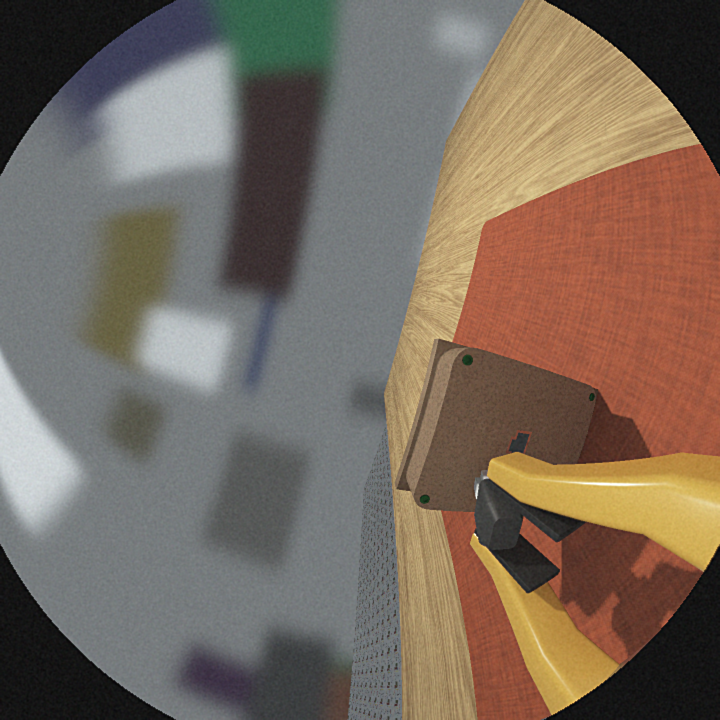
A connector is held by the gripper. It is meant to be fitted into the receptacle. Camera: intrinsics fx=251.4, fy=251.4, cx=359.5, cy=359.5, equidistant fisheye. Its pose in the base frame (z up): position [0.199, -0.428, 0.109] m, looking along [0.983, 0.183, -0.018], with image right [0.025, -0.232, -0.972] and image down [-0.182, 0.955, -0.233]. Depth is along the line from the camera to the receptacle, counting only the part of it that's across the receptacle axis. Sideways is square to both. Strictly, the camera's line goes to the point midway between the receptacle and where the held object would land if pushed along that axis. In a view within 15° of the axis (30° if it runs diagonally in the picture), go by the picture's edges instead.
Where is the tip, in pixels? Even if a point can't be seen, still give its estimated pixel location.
(487, 482)

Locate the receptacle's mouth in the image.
(519, 446)

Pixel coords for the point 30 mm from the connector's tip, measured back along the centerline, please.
(501, 520)

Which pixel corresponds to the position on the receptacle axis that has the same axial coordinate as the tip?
(526, 450)

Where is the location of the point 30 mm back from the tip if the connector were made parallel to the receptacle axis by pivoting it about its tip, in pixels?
(526, 522)

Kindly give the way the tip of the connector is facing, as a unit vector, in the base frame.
[0.93, 0.15, -0.33]

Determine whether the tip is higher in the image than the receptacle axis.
No

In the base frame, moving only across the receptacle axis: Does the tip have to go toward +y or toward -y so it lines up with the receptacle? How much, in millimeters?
-y, 15.7 mm

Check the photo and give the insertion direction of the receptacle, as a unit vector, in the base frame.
[0.99, 0.15, 0.00]

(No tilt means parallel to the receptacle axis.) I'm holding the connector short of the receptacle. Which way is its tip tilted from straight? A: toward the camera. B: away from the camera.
B

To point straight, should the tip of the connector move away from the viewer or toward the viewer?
toward

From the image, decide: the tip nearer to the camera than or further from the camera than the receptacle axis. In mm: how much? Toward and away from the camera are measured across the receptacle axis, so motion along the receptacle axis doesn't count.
Nearer, 7.3 mm

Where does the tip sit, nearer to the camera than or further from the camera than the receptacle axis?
Nearer

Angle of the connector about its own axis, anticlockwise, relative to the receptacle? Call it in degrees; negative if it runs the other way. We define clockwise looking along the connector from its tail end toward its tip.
14

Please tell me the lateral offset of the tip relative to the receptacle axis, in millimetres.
21.8 mm
